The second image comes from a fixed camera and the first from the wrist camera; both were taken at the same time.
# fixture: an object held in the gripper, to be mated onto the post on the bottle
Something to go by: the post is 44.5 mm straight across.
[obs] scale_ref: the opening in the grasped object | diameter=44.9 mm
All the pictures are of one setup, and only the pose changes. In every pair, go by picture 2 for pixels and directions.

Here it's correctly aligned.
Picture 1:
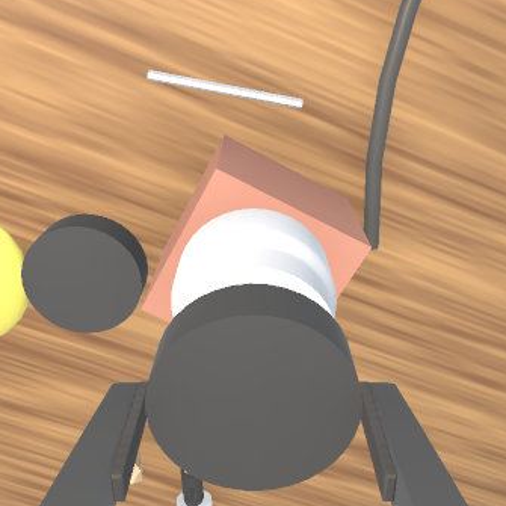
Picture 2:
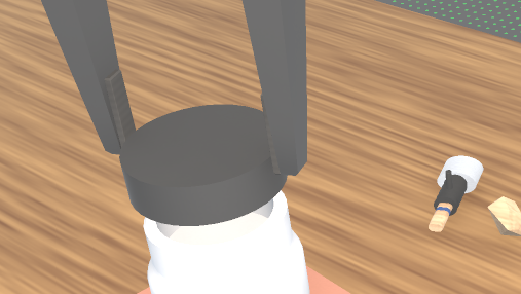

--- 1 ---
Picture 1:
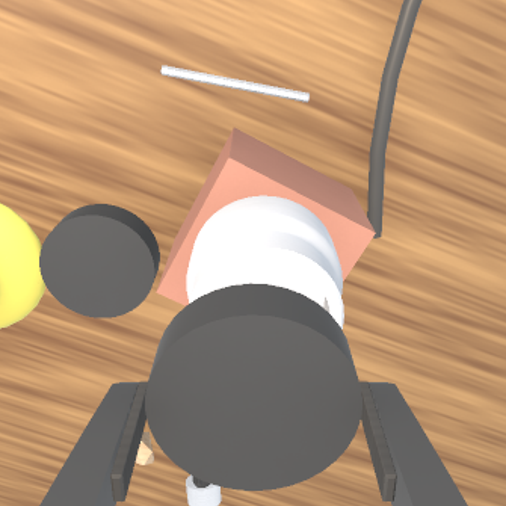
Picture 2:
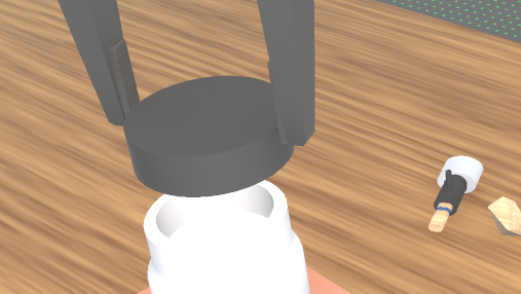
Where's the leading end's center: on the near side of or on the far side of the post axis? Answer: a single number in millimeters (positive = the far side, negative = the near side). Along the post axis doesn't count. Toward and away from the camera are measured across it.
-1

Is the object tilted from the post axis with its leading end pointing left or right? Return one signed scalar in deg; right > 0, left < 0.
0

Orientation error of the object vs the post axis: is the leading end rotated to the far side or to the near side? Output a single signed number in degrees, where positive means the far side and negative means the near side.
0

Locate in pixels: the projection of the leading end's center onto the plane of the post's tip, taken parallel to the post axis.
(226, 210)

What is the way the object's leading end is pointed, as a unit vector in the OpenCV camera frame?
[0.07, 0.81, 0.58]

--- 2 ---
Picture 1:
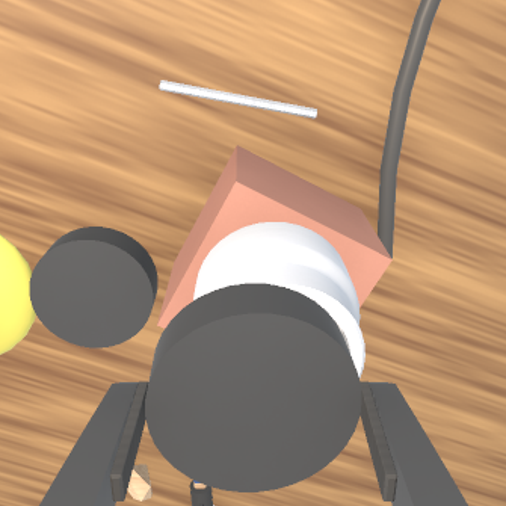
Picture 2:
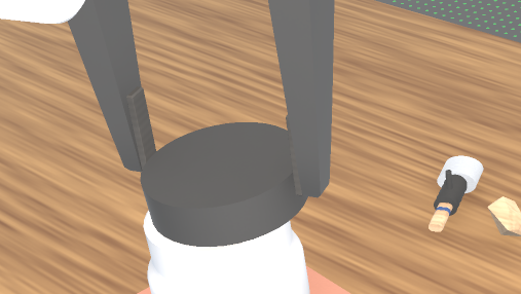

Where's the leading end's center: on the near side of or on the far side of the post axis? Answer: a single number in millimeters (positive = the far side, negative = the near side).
-6

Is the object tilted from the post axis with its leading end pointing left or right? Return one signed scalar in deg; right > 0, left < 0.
+2

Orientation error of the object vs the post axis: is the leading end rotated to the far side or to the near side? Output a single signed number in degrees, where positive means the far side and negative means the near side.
-1

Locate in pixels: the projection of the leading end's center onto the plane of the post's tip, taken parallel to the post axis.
(234, 217)

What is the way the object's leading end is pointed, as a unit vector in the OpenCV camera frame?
[0.11, 0.81, 0.58]

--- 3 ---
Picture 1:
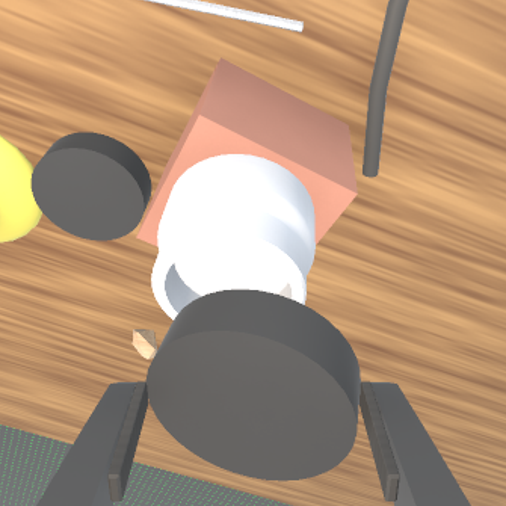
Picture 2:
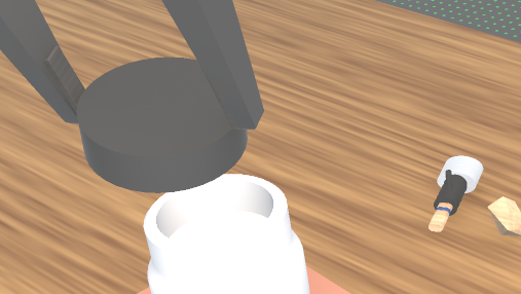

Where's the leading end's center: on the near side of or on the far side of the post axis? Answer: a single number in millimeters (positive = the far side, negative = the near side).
+6

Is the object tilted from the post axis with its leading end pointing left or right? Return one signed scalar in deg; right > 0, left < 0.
-4

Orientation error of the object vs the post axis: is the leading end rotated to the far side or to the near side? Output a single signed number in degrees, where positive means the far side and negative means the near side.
+10

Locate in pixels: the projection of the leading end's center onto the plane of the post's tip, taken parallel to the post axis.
(181, 208)

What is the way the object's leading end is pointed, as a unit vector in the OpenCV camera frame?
[-0.04, 0.72, 0.69]

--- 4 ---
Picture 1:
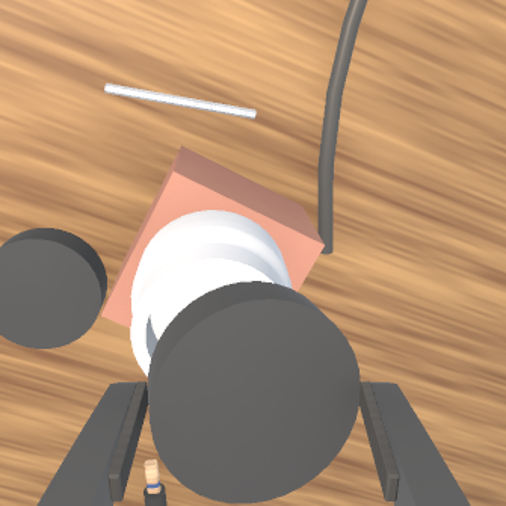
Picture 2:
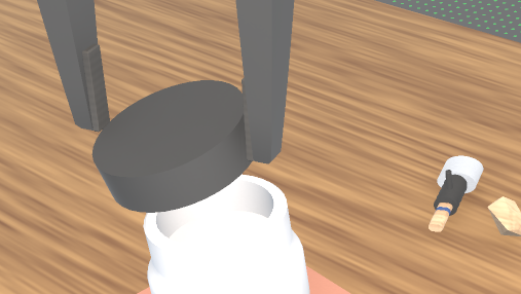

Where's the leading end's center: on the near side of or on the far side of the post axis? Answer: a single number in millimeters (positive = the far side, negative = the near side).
+6

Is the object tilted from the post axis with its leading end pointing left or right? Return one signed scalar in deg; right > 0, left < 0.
+12

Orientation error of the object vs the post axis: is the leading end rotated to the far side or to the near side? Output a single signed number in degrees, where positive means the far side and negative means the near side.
+1

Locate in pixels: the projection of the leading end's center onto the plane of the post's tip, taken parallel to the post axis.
(194, 203)

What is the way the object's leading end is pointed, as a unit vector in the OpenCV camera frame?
[0.26, 0.74, 0.62]
